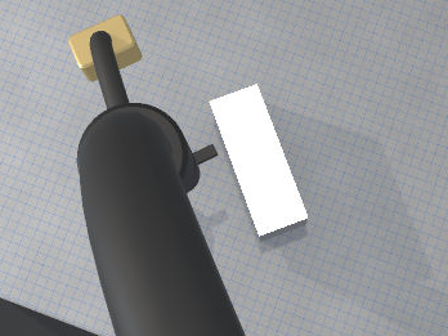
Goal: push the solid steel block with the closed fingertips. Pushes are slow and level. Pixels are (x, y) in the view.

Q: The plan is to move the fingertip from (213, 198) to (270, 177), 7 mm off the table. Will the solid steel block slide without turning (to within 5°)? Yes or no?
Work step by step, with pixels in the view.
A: In the view, it goes mostly right.
The center of mass is at (258, 164). Projected to the push's height, it's at (259, 168).
The push's line passes below the center of mass.
Pushing right, below the center of mass, turns it counterclockwise.
Answer: No
